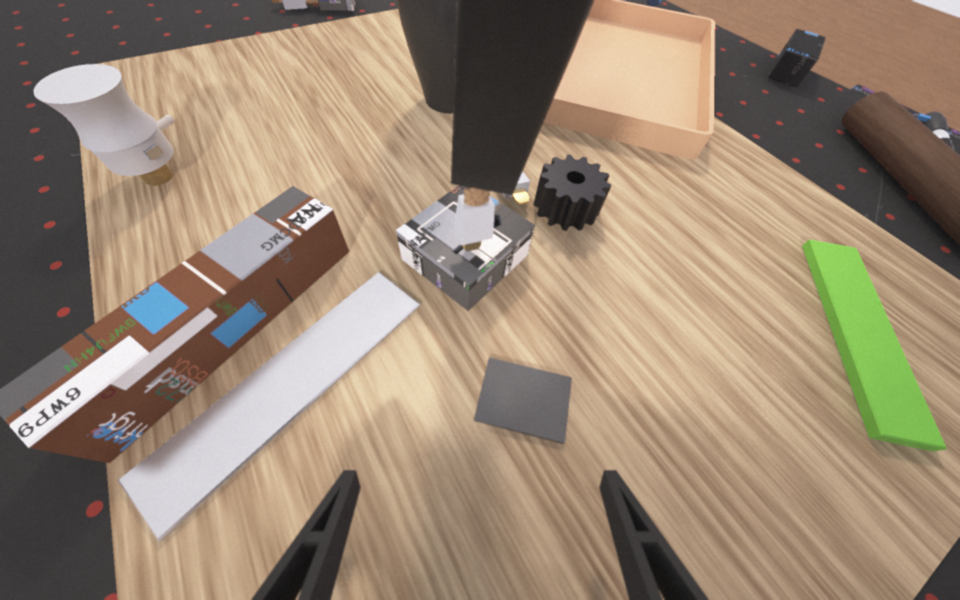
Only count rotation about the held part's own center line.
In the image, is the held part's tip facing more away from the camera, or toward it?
Away
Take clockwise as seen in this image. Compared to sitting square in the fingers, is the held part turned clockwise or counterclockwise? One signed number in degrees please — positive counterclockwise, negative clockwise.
23.6
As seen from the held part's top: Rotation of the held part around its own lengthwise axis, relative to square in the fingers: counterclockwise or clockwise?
Counterclockwise
